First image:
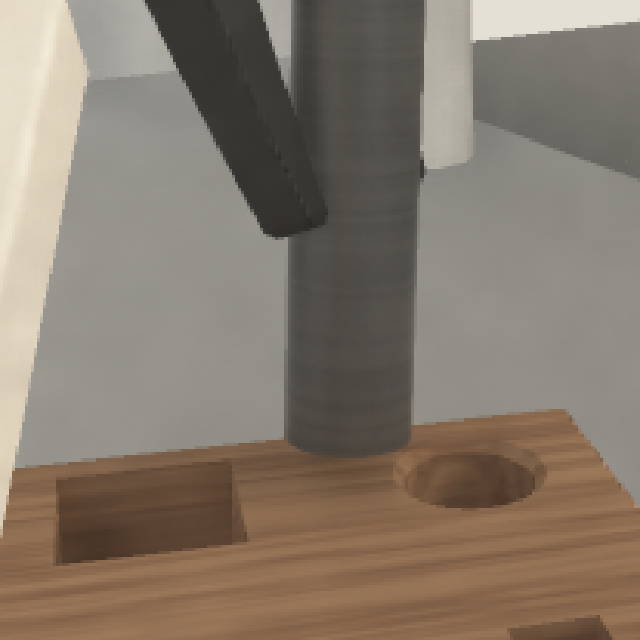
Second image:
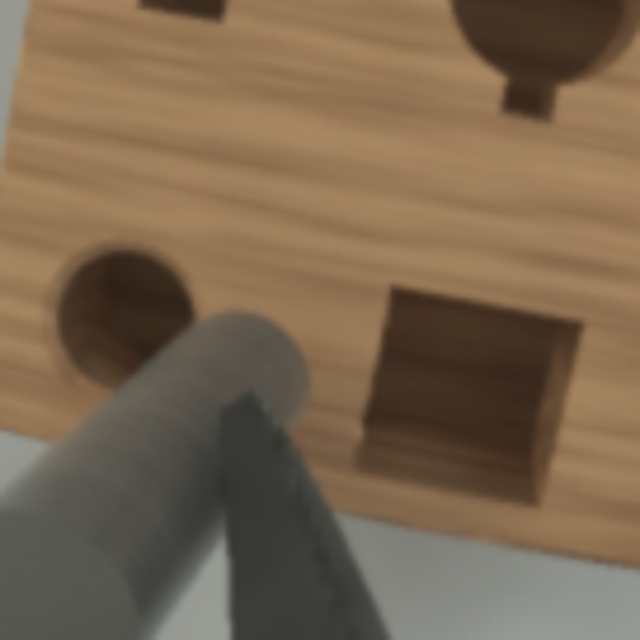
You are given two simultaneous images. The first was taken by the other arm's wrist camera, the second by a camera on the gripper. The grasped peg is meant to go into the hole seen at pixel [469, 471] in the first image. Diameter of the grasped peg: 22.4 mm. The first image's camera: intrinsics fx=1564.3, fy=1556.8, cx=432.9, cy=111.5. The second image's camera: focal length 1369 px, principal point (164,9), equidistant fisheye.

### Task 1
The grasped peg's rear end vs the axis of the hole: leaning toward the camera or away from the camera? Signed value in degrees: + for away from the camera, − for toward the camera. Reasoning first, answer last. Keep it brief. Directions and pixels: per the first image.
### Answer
If it were straight, the grasped peg would be seen about 65° from end-on
It's seen about 69° from end-on
Its rear end leans 69 - 65 = 4° away from the camera, so its tip points toward the camera
Answer: 4

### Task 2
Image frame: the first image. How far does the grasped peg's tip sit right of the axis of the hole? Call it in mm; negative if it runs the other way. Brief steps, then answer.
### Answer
Tip at (348,434), hole at (469,471)
Gap along the axis ≈ 8.4 mm
Pushed straight in, it lands at (349,478)
Its miss has a component of 120.0 px left
Scale that way ≈ 5.68 px/mm
Offset = 120.0 / 5.68 = 21.1 mm
Answer: -21.1

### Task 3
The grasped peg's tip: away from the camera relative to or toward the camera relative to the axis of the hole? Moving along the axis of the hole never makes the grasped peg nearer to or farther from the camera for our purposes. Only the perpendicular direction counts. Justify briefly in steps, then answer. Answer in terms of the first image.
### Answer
The first image: tip at (348,434), hole at (469,471)
The second image: tip at (237,382), hole at (122,324)
Let g be the gap along the axis, d the offset away from the first image's camera, and s the offset to the right in the first image
s ≈ -21.1 mm
In the first image it looks 6.4 mm out along the axis: 0.9 g + 0.44 d + 0.02 s = 6.4
In the second image it looks -8.9 mm out along the axis: 0.3 g + 0.82 d + 0.48 s = -8.9
Solving: g = 8.3 mm, d = -1.6 mm
Answer: toward

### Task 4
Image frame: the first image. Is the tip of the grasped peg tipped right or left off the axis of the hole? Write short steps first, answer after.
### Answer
Tip at (348,434)
50 mm back along its center line: (354,153)
If it were straight, that would be at (340,158)
The difference has a component of 13.4 px right
At about 5.96 px/mm, that's 13.4 / 5.96 = 2.2 mm
Its rear end leans asin(2.2 / 50) = 3° that way, so its tip points left
Answer: left
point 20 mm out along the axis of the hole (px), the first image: (468,366)
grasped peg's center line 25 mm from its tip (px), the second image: (194,431)
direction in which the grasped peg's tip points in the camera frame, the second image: [0.28, -0.01, 0.96]
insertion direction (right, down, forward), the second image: [0.21, 0.04, 0.98]
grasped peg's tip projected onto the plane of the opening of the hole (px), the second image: (246,370)

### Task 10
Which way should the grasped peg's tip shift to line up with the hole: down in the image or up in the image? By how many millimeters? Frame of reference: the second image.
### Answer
6.6 mm up

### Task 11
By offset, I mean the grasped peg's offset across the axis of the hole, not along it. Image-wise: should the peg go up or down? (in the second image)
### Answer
Up

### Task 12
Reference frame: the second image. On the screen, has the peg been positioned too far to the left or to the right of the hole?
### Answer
It has been positioned too far to the right.

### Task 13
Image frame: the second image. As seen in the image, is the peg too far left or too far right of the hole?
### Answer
Too far right
